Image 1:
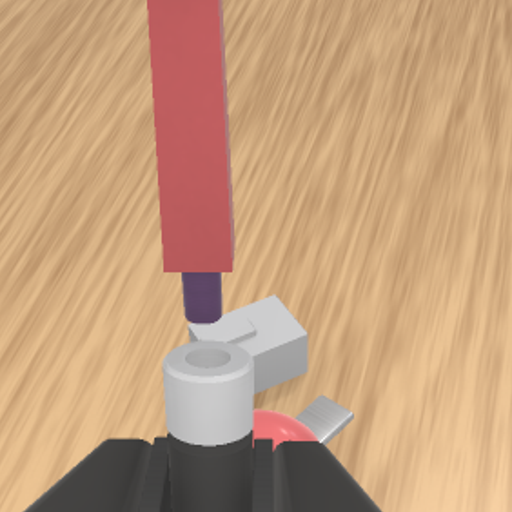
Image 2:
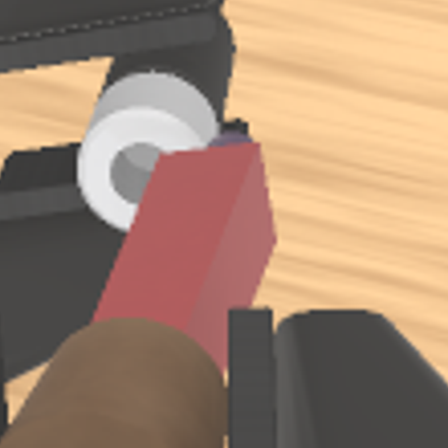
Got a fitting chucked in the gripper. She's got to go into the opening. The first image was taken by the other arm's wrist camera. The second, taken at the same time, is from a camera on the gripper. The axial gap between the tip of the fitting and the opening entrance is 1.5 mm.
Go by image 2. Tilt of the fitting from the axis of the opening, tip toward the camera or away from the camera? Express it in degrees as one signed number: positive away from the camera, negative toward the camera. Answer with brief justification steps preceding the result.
If it were straight, the fitting would be seen about 22° from end-on
It's seen about 24° from end-on
Its tail end leans 24 - 22 = 2° away from the camera, so its tip points toward the camera
Answer: -2
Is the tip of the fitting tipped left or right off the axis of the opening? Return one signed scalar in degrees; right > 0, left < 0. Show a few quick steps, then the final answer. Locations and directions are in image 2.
Tip at (233, 159)
30 mm back along its center line: (133, 411)
If it were straight, that would be at (190, 413)
The difference has a component of 55.8 px left
At about 22.32 px/mm, that's 55.8 / 22.32 = 2.5 mm
Its tail end leans asin(2.5 / 30) = 5° that way, so its tip points right
Answer: +5
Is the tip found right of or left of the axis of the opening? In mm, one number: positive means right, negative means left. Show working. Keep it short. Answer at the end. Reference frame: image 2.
Tip at (233, 159), opening at (143, 174)
Gap along the axis ≈ 1.5 mm
Pushed straight in, it lands at (235, 149)
Its miss has a component of 84.7 px right
Scale that way ≈ 16.96 px/mm
Offset = 84.7 / 16.96 = 5.0 mm
Answer: +5.0
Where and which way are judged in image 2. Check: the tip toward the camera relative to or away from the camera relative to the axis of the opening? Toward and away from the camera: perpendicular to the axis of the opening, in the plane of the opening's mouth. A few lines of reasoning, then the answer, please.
Image 2: tip at (233, 159), opening at (143, 174)
Image 1: tip at (203, 315), opening at (208, 357)
Let g be the gap along the axis, d the offset away from image 2's camera, and s the offset to the right in image 2
s ≈ 5.0 mm
In image 2 it looks -2.3 mm out along the axis: 0.4 g + 0.92 d - 0.05 s = -2.3
In image 1 it looks 3.8 mm out along the axis: 0.9 g - 0.19 d + 0.38 s = 3.8
Solving: g = 1.5 mm, d = -2.9 mm
Answer: Toward
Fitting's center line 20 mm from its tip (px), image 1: (190, 77)
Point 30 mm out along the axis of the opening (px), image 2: (74, 425)
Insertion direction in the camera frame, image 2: [0.08, -0.53, 0.85]
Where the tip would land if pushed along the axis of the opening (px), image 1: (204, 331)
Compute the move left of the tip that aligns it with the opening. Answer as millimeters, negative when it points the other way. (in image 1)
-0.3
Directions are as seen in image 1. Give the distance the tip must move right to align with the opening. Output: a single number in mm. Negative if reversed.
+0.3
